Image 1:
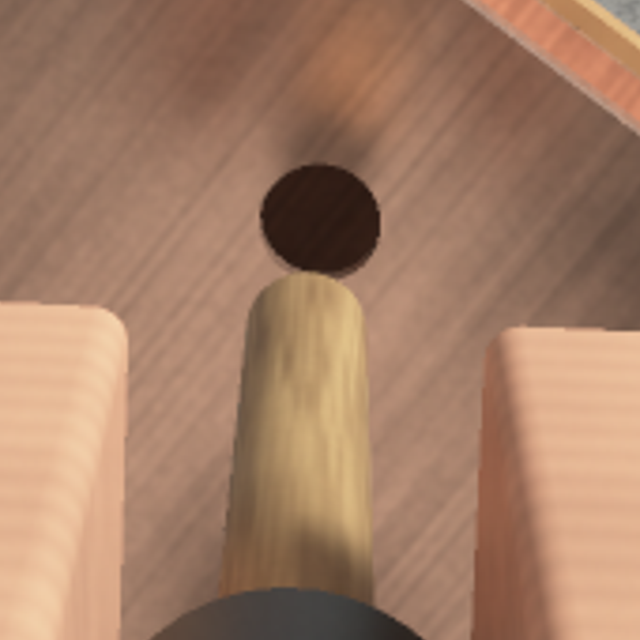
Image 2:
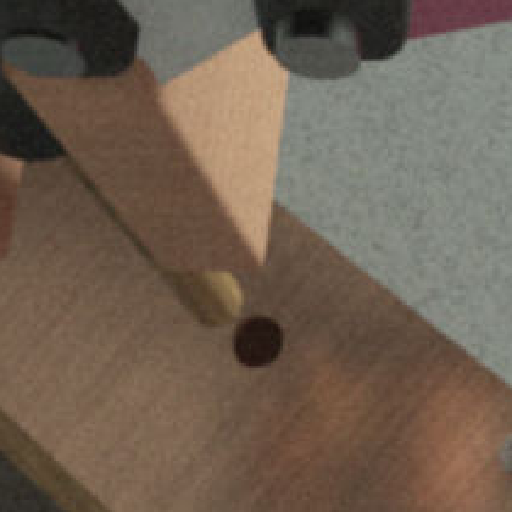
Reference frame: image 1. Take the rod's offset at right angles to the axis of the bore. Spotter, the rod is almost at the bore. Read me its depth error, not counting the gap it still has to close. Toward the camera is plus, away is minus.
-0.6 mm
